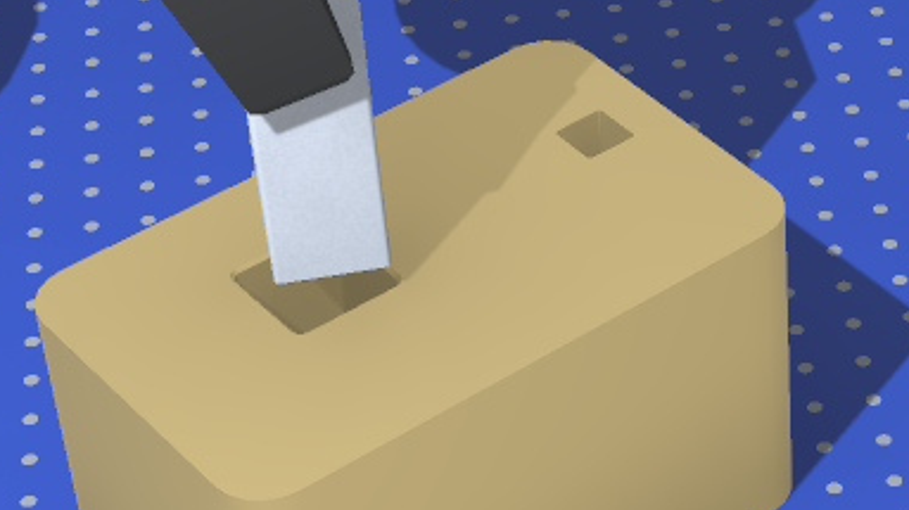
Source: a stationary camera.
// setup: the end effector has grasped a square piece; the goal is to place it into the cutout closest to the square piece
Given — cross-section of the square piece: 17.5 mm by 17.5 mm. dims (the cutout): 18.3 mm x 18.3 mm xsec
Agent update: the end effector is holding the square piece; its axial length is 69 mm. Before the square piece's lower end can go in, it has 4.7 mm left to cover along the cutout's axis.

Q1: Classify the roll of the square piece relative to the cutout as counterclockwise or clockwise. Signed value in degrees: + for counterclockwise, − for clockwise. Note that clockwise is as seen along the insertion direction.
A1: -27

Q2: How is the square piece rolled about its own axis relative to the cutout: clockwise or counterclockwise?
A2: clockwise

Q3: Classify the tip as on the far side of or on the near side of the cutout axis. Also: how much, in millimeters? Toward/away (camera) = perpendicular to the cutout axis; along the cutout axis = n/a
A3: far side, 1.4 mm

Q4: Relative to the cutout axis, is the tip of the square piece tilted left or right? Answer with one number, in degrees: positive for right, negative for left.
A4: 0
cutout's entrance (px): [315, 277]
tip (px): [327, 245]
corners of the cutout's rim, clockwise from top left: [231, 273], [331, 222], [401, 280], [299, 333]
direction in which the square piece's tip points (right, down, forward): [0.00, 0.76, 0.65]
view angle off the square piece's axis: 51°
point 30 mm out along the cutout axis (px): [292, 119]
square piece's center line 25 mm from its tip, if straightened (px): [308, 113]
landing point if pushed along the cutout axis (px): [331, 269]
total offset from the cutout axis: 2.8 mm
